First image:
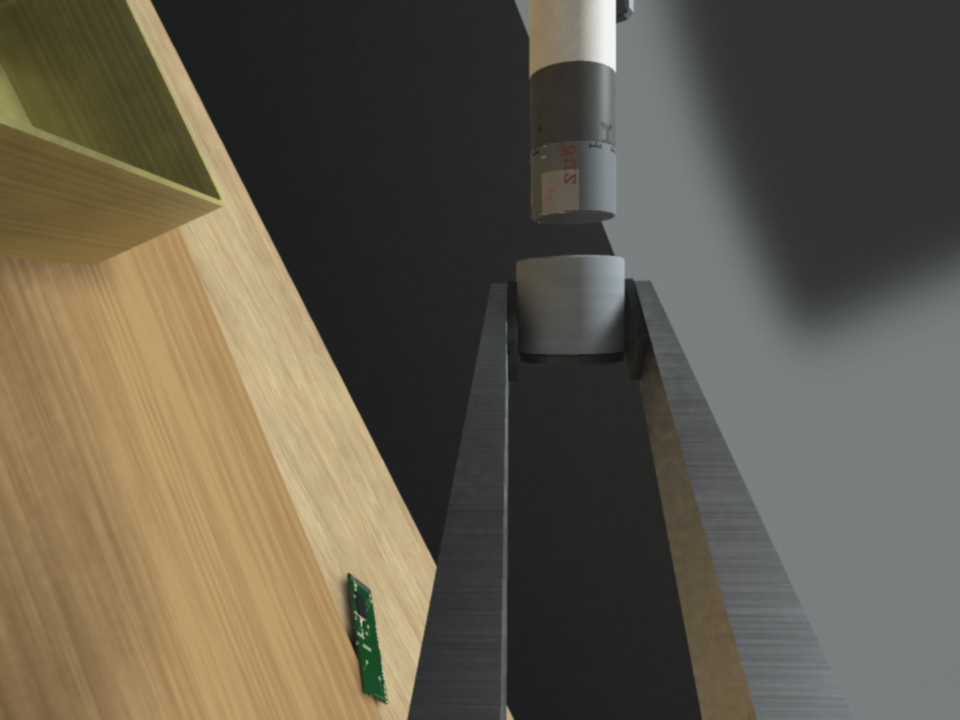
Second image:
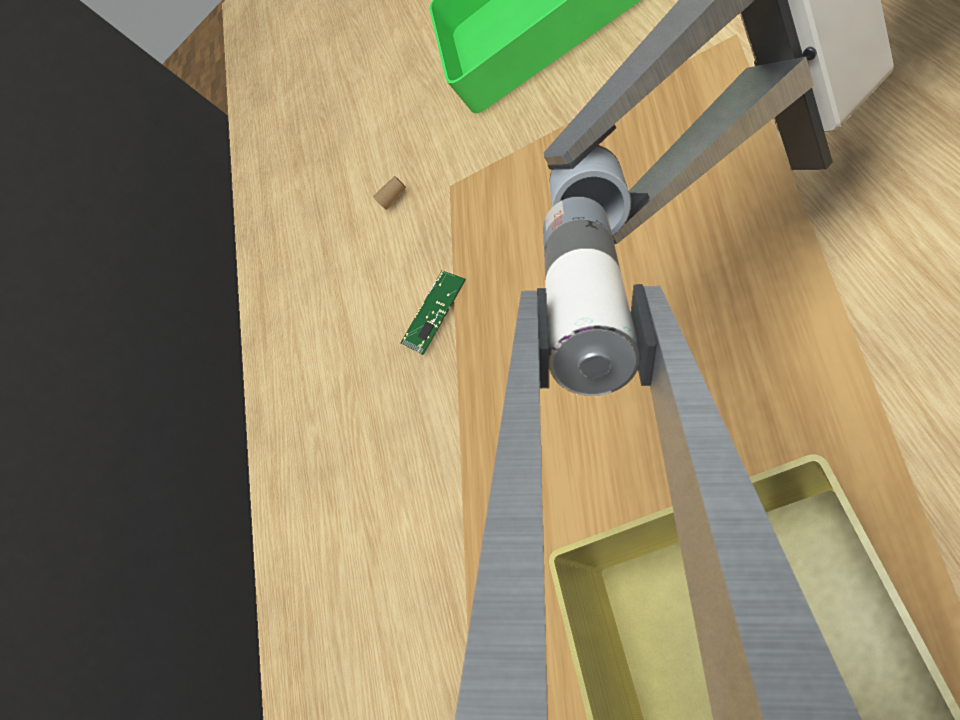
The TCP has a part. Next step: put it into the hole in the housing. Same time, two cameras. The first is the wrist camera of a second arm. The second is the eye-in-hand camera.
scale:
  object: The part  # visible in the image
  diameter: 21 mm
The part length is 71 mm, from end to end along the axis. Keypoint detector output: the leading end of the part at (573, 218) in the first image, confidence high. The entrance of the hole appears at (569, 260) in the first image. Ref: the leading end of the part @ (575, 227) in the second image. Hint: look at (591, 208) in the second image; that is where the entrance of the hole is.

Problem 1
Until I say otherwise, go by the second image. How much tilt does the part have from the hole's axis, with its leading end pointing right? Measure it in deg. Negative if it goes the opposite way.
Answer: 0.0
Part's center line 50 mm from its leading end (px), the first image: (571, 11)
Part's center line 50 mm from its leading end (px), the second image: (587, 314)
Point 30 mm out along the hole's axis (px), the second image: (599, 251)
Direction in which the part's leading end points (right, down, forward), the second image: [0.05, -0.62, 0.78]
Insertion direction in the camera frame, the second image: [0.05, -0.62, 0.78]
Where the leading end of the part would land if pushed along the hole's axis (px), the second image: (573, 213)
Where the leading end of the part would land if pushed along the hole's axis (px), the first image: (573, 262)
